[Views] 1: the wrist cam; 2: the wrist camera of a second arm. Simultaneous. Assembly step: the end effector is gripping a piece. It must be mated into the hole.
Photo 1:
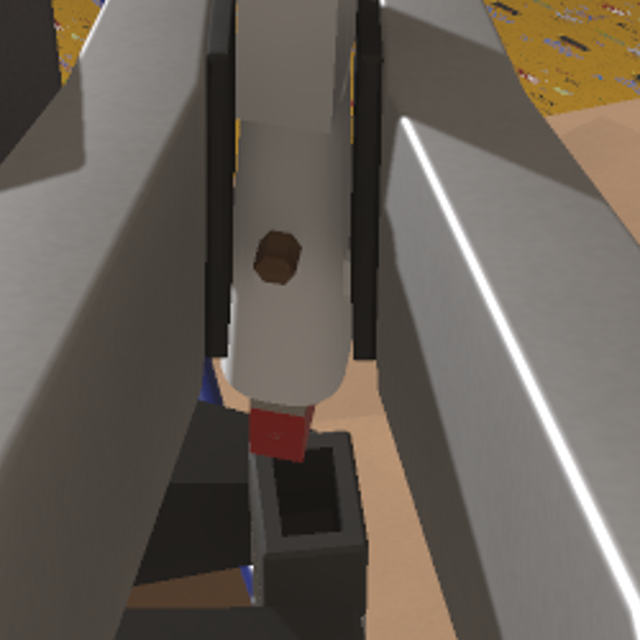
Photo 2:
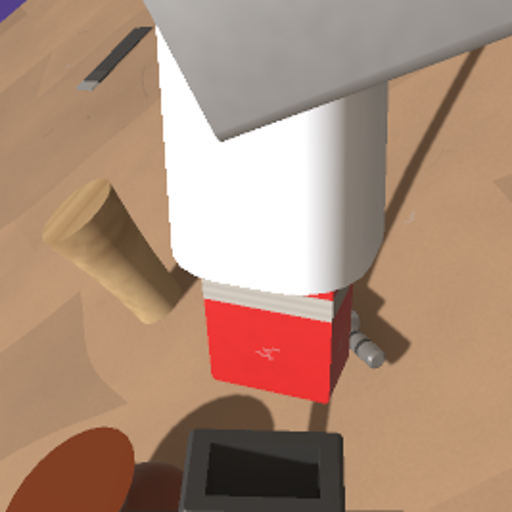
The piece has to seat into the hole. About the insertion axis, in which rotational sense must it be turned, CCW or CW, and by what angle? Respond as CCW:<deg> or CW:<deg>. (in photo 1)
CCW:17

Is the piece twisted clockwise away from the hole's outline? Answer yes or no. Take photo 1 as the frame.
Yes

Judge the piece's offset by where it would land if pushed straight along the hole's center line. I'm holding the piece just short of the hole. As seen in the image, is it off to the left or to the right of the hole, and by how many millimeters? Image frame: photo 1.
To the left, 1.8 mm

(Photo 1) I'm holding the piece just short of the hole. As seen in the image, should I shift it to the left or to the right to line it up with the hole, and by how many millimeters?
To the right, 1.8 mm

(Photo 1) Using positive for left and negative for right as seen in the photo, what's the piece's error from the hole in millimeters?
+1.8 mm

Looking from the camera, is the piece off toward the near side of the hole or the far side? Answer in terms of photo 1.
Near side

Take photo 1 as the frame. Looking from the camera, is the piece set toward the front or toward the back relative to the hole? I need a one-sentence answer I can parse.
It is set toward the front.

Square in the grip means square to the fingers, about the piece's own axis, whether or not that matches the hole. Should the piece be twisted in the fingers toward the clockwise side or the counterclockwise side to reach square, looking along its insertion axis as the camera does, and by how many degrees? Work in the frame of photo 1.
the counterclockwise side, 10 degrees

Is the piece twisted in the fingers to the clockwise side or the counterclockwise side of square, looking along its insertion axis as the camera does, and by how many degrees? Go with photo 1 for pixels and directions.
the clockwise side, 10 degrees

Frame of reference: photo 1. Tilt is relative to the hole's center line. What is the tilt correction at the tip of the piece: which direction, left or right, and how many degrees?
Right, 2°

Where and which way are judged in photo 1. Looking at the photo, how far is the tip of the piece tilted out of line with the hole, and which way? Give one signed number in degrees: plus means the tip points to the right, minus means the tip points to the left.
-2°

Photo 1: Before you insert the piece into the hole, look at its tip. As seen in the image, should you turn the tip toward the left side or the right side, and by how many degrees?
The right side, 2 degrees

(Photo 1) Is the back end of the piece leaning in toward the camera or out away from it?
away
